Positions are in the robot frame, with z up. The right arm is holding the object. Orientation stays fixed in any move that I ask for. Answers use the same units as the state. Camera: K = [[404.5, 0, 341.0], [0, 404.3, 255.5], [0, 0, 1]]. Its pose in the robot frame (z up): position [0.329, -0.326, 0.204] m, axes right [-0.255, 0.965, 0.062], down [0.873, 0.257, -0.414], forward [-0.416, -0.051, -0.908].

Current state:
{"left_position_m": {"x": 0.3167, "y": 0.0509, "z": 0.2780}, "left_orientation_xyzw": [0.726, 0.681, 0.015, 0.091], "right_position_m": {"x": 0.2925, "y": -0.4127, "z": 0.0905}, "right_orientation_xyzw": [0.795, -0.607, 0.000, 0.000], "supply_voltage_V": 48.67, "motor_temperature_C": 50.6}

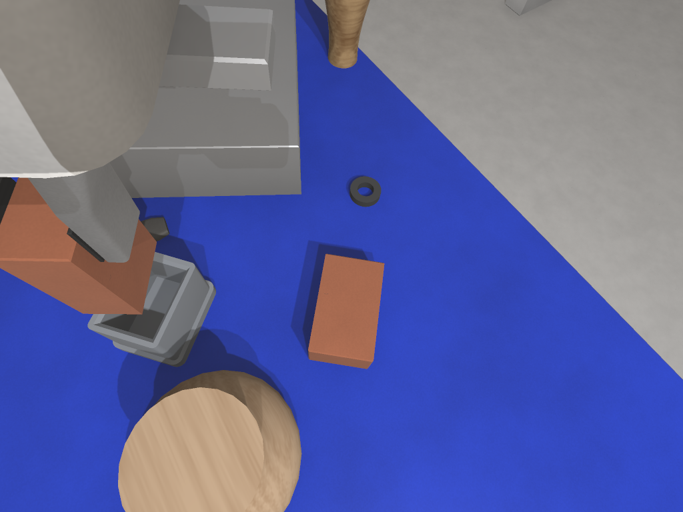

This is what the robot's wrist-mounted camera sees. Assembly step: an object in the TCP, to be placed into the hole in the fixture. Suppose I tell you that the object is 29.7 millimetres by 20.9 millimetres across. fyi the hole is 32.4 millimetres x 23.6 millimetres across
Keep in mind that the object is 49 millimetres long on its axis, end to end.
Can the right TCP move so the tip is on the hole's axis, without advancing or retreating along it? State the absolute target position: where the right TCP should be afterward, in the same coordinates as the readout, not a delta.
{"x": 0.2924, "y": -0.4127, "z": 0.0905}
